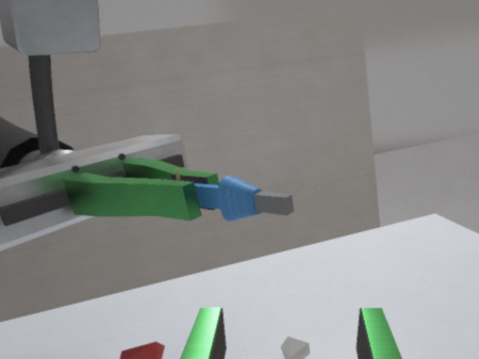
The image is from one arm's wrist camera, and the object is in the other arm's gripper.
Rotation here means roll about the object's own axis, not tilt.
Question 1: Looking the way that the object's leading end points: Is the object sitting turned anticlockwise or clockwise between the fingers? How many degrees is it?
anticlockwise, 1°
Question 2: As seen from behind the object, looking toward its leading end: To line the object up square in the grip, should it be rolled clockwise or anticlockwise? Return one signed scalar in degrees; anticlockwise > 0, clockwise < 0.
-1
